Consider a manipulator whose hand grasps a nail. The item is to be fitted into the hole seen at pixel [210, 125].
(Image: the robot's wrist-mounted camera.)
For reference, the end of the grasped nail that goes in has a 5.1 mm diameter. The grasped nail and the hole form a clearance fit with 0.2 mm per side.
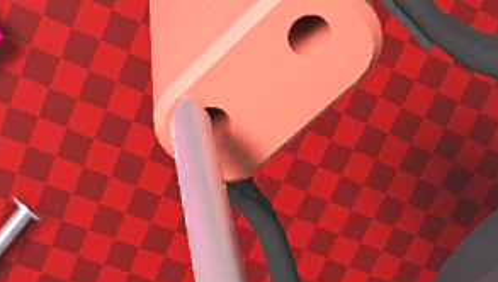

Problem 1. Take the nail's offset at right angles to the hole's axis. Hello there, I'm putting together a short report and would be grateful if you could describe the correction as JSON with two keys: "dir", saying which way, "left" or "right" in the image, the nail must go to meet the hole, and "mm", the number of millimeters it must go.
{"dir": "right", "mm": 3.0}
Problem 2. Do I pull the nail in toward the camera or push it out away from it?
Push it out away from the camera, 6.0 mm.
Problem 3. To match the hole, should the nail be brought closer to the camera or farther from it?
Farther
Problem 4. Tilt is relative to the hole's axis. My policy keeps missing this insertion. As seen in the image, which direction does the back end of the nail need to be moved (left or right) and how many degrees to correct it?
Left, 3 degrees
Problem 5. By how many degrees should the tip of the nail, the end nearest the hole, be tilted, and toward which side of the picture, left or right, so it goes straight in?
3° to the right
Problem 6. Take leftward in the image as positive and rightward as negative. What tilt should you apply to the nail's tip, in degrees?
-3°
